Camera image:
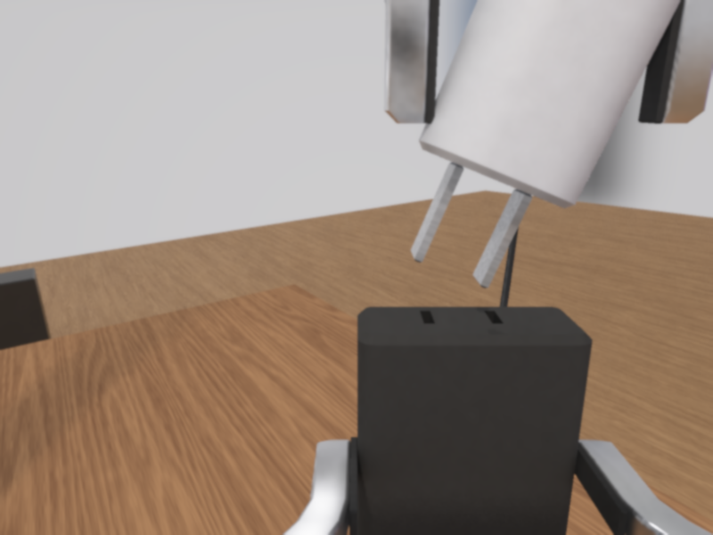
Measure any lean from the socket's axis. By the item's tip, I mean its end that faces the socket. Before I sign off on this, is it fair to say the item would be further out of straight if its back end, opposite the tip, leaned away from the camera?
Yes
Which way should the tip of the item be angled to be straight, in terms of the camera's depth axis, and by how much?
Away from the camera, 4.7°
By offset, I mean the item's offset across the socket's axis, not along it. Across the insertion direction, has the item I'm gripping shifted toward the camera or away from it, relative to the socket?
It has shifted toward the camera.
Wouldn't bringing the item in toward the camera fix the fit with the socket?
No
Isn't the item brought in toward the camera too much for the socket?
Yes
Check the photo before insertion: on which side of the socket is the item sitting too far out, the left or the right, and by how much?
The left, 2.8 mm
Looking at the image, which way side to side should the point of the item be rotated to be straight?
Right
